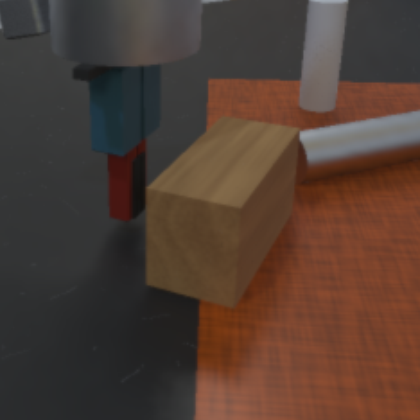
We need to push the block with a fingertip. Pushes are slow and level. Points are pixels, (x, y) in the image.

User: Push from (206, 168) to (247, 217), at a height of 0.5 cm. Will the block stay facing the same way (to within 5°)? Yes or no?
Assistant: No
